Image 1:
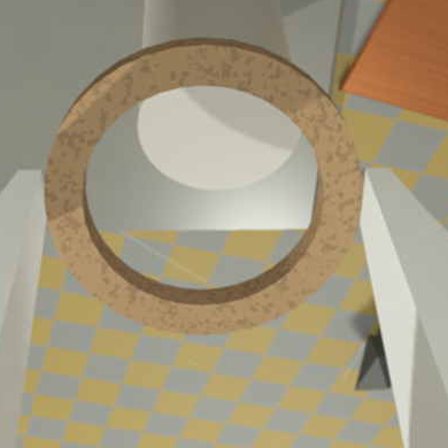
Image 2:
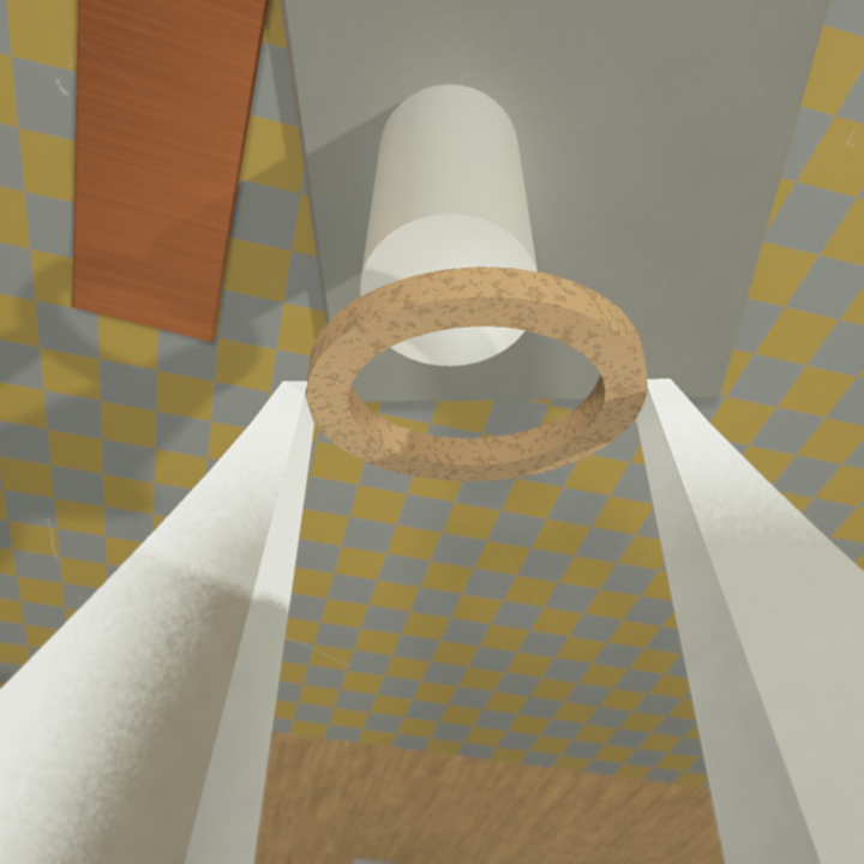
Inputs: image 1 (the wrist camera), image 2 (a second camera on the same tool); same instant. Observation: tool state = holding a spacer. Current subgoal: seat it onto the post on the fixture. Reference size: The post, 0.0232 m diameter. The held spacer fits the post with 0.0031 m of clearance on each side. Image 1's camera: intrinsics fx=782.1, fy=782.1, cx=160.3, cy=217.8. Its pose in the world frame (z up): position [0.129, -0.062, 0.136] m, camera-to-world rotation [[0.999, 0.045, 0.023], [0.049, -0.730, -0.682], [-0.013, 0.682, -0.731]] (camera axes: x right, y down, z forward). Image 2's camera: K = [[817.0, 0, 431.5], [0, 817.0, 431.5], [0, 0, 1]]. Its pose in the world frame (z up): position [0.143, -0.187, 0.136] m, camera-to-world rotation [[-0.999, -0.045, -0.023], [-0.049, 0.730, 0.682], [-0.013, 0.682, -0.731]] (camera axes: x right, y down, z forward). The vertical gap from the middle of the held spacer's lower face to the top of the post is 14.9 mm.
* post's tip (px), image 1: [219, 127]
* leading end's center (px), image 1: [201, 189]
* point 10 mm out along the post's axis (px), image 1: [222, 173]
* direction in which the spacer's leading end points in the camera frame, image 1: [0.03, -0.44, 0.90]
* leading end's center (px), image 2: [474, 376]
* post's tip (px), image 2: [449, 295]
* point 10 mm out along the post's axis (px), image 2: [449, 341]
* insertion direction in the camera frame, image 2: [0.01, -0.68, 0.73]
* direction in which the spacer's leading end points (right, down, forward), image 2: [0.00, -0.86, 0.50]
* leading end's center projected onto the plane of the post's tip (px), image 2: [472, 304]
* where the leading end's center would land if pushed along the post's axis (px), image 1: [199, 119]
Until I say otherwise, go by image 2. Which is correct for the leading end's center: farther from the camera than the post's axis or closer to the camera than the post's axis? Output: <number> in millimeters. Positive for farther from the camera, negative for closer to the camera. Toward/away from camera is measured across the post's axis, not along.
+1.5
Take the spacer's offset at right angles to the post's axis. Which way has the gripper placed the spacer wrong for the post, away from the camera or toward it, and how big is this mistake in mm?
Away from the camera, 1.5 mm.
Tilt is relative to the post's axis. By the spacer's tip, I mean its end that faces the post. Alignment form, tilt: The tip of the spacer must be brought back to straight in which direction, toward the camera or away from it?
The tip must be brought back 17° away from the camera.
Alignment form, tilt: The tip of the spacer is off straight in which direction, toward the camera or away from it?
The tip is off straight by 17° toward the camera.
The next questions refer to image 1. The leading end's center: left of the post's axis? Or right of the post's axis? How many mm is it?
2.8 mm left
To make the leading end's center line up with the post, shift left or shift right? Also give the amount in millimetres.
2.8 mm right
